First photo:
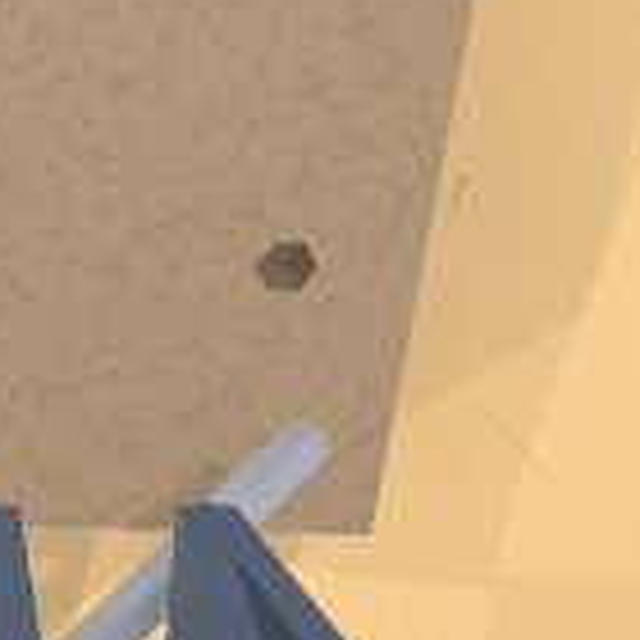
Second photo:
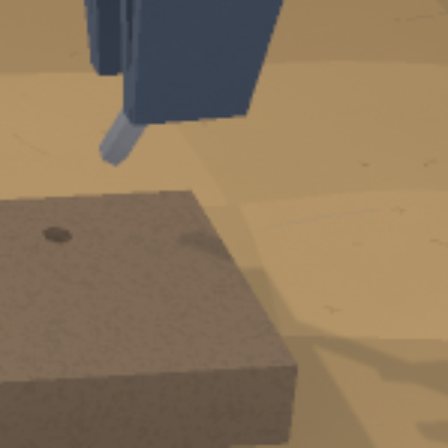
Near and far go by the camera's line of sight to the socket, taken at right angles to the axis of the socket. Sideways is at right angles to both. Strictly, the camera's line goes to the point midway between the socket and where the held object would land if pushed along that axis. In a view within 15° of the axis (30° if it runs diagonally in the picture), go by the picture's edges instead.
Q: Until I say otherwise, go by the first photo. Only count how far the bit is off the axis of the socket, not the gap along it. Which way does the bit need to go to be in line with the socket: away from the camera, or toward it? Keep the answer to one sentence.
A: It needs to go toward the camera.
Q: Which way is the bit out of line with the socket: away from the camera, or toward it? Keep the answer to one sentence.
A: It is out of line away from the camera.
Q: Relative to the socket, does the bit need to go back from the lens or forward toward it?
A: Forward toward the lens, 6.5 mm.
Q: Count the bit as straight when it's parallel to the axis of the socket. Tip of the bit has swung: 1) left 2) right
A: 2
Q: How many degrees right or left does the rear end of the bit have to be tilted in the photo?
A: 32° right.
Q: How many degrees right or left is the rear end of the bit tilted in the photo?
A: 32° left.
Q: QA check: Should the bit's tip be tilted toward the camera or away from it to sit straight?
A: The tip should be tilted 15° toward the camera.
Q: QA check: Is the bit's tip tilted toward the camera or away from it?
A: The tip is tilted 15° away from the camera.
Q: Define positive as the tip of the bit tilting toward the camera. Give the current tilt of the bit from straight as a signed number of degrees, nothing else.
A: -15
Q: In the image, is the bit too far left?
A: Yes
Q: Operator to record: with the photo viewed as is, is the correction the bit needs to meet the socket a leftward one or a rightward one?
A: Rightward
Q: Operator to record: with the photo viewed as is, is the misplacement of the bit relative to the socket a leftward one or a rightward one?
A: Leftward
